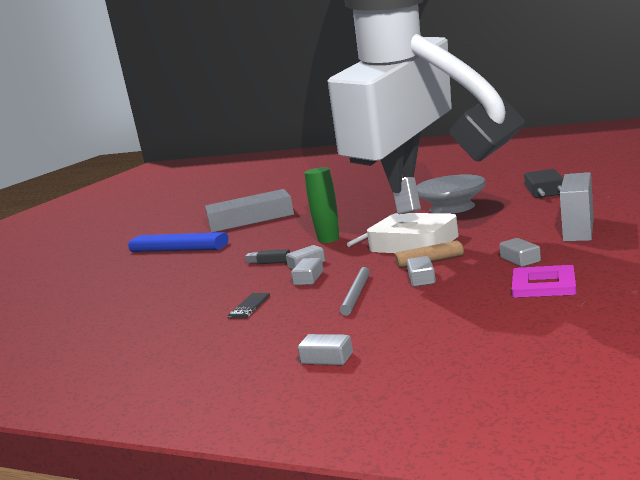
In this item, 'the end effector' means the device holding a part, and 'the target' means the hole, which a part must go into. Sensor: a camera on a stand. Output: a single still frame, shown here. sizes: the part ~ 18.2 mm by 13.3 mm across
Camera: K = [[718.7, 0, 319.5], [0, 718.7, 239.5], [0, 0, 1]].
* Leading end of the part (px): (409, 212)
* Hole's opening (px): (404, 224)
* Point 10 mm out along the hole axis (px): (403, 213)
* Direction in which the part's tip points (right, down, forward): [0.19, 0.98, -0.06]
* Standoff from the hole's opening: 11.5 mm
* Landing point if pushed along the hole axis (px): (411, 224)
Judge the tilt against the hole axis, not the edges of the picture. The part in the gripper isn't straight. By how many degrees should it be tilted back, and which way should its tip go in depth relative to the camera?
20°, tip away from the camera
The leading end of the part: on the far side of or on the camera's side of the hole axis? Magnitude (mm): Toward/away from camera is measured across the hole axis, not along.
Hard to tell from this view: probably between 9.0 mm to the camera's side and 4.0 mm to the far side. A closer look or another angle would help.
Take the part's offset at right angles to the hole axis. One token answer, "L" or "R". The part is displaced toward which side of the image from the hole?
R
